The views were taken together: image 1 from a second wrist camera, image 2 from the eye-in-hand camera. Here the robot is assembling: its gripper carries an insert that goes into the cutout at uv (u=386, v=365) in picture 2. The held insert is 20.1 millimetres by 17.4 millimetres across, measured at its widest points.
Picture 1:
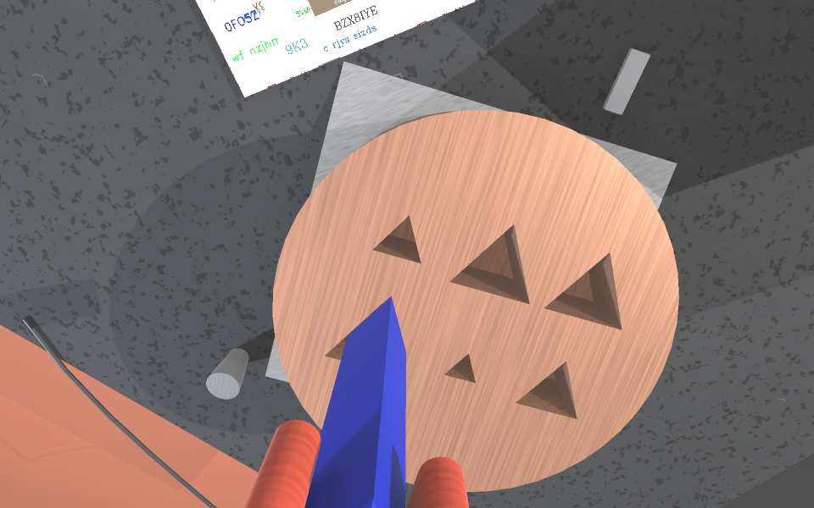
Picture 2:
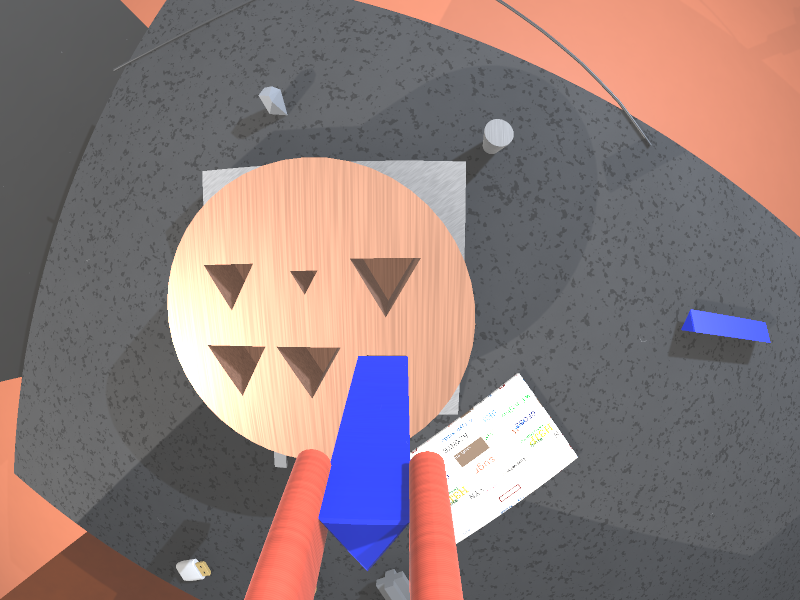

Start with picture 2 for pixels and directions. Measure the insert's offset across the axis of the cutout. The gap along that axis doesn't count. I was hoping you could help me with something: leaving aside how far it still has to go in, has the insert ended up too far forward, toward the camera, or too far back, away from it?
forward

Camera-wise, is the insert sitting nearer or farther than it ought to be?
nearer

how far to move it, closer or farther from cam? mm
farther, 18 mm
